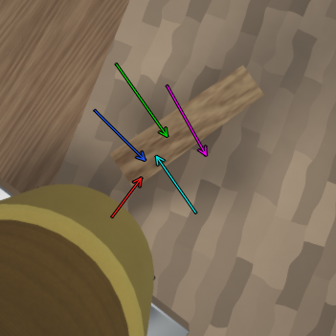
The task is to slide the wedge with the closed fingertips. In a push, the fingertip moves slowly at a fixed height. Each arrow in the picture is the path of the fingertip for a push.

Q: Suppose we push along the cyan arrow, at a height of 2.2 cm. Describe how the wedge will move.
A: It slides, and turns clockwise by about 15° (seen from above).
